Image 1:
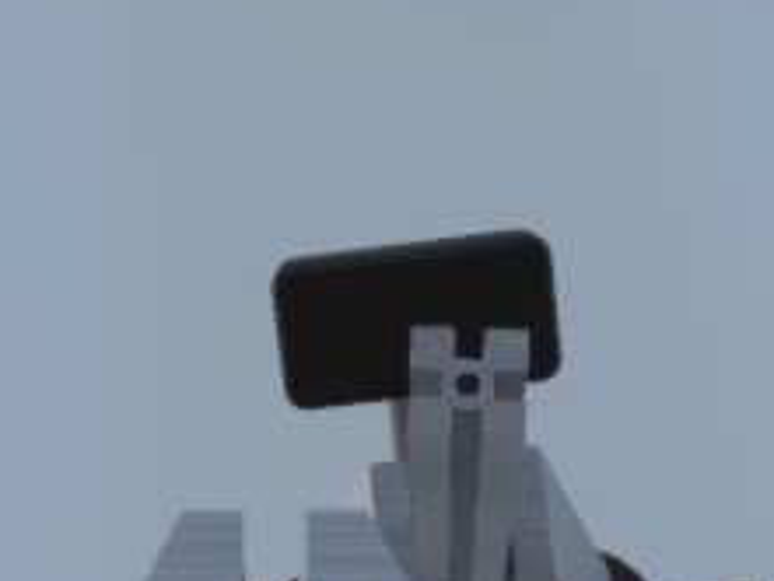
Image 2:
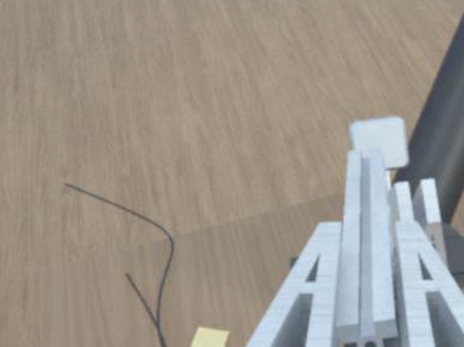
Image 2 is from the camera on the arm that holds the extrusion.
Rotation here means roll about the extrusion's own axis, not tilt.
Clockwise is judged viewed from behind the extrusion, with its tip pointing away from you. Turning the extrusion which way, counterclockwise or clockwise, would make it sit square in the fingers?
Clockwise
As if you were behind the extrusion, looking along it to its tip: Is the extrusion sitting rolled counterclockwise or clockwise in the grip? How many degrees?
9° counterclockwise
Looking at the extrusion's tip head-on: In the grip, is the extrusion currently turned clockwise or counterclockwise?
Clockwise
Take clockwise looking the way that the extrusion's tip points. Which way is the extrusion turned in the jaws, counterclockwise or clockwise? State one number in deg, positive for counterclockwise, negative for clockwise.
+9
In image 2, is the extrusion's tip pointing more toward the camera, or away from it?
Away
